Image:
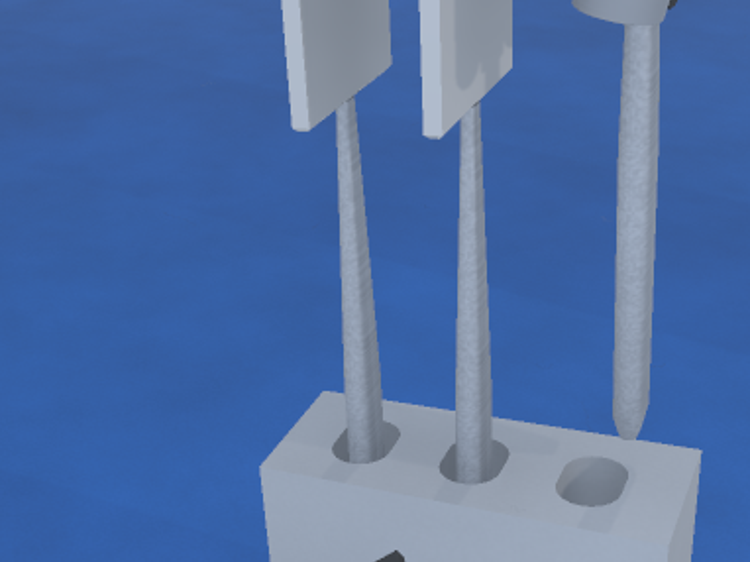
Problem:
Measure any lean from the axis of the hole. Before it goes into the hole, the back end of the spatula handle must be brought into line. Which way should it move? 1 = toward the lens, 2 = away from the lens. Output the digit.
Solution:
2
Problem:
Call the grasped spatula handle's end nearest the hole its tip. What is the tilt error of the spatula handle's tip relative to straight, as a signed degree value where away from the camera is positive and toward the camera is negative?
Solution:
+2°
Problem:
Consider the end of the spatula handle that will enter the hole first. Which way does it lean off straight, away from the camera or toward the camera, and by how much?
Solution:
Away from the camera, 2°
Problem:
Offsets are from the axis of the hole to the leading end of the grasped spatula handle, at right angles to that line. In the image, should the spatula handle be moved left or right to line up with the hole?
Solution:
Left
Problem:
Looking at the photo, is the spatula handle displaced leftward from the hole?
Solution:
No
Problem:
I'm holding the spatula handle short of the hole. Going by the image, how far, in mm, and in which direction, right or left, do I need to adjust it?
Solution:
5.1 mm, left
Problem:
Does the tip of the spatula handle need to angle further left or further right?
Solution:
Further left
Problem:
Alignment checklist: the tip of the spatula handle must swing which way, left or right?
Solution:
left
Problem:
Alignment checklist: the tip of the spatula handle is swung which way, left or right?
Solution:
right
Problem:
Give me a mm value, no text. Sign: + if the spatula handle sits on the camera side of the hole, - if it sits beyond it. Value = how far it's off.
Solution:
-5.9
